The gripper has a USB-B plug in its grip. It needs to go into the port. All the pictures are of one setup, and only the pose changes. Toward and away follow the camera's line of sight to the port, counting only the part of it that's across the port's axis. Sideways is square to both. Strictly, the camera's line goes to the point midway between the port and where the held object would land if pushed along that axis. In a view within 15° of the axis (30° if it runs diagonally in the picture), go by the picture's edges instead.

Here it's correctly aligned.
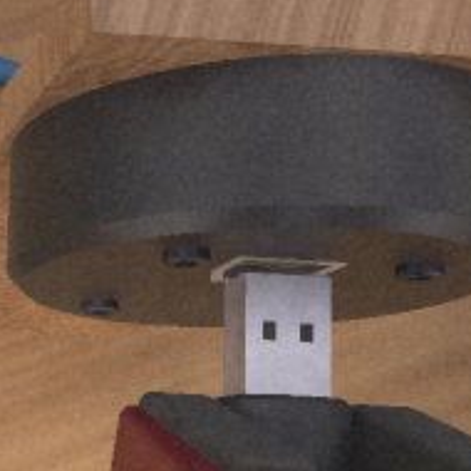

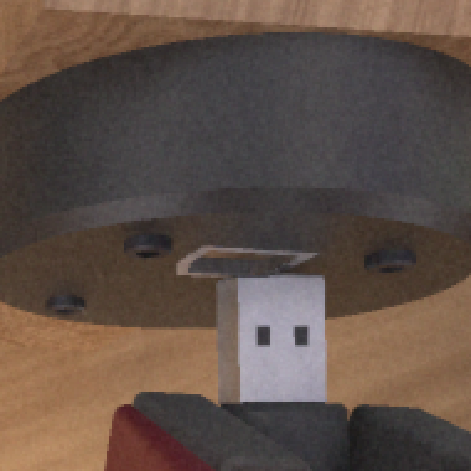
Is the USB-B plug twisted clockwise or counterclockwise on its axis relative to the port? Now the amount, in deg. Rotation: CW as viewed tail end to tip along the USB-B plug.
counterclockwise, 0.2°

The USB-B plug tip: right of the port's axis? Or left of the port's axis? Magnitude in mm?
right, 2.2 mm
